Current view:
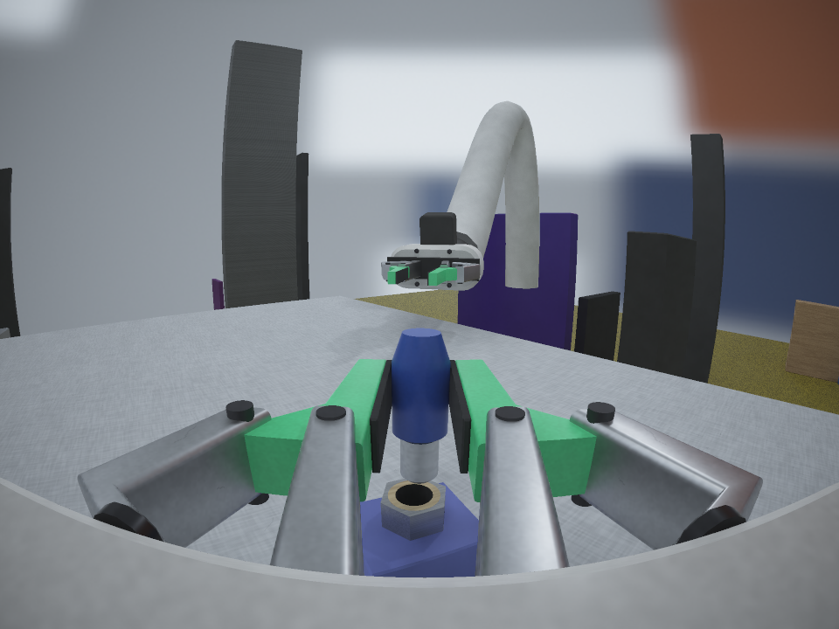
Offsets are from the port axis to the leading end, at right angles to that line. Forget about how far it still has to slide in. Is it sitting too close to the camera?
Yes
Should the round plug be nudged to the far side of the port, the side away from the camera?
Yes
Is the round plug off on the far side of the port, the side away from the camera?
No
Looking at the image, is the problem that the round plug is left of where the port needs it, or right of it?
It's right of it.
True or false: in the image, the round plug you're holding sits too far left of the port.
False
